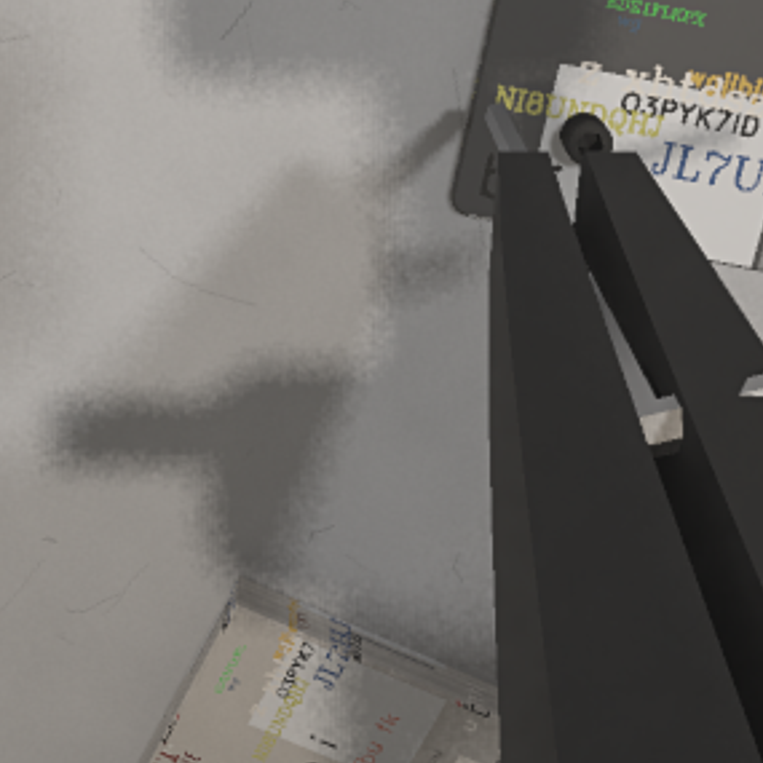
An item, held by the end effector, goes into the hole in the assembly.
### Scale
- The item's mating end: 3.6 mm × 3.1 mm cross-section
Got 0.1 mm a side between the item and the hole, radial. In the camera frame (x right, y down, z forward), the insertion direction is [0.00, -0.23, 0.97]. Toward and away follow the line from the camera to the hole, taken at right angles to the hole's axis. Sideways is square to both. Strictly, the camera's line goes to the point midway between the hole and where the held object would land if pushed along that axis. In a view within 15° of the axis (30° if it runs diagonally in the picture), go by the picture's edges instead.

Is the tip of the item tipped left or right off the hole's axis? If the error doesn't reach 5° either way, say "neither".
neither
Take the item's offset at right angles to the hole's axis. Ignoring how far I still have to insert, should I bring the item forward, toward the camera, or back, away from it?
I should bring it back.
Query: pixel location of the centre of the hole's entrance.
(590,144)
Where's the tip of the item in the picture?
(497,114)
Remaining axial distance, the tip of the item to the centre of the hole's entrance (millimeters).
6.2 mm
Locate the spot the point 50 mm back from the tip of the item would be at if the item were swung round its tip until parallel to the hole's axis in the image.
(561,246)
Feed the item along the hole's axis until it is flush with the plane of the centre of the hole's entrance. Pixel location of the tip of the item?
(492,103)
